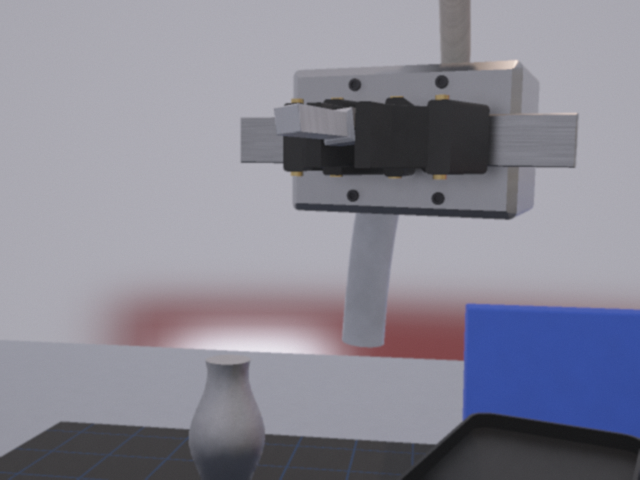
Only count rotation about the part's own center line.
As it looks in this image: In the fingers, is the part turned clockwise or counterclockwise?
Counterclockwise
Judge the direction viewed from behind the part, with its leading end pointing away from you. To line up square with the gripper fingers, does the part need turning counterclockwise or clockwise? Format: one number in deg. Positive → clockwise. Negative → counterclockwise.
-7
